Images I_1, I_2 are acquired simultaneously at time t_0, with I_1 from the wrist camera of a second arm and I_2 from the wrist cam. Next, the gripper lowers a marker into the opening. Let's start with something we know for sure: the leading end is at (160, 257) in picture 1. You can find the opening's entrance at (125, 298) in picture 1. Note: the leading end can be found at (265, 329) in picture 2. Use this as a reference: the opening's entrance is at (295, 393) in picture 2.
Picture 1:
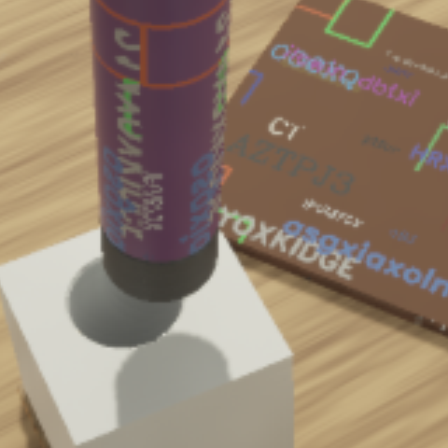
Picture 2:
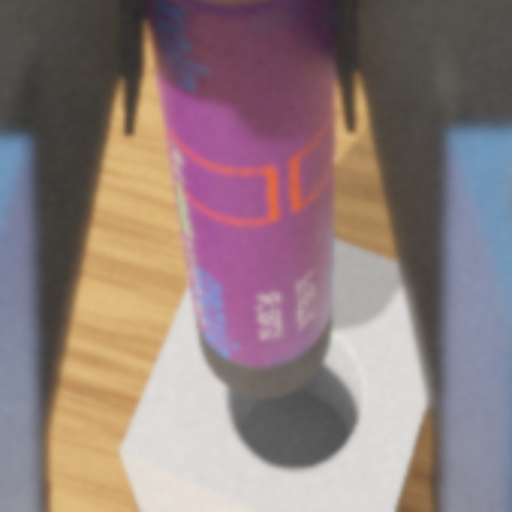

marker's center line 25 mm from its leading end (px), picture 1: (160, 165)
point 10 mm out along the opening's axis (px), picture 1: (120, 264)
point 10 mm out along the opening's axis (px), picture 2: (296, 373)
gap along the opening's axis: 12.3 mm
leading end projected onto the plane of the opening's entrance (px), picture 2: (265, 355)
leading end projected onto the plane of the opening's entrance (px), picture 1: (165, 299)

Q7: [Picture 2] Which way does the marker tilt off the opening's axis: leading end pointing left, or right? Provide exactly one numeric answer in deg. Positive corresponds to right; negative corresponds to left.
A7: 1

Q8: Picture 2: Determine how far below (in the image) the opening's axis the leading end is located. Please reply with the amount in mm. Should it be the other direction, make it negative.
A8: -5.1

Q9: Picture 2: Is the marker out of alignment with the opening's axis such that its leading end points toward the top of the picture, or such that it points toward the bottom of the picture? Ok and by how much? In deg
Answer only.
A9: 5° down

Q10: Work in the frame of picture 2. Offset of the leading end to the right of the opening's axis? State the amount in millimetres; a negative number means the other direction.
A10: -4.4

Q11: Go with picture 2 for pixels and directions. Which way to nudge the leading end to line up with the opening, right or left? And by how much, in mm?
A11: 4.4 mm right

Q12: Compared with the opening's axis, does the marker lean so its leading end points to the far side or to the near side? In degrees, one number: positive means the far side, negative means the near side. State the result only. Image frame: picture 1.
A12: 3

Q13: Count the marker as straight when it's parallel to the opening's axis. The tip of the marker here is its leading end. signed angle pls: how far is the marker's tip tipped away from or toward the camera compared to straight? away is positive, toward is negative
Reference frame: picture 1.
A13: +3°
